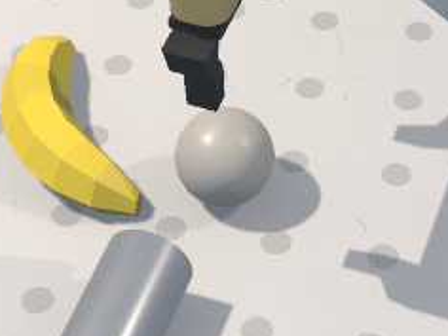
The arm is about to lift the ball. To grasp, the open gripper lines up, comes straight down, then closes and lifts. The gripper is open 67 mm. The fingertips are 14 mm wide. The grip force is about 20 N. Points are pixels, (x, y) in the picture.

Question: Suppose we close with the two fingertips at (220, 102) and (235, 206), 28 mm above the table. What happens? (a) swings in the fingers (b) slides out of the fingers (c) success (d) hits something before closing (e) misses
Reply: c
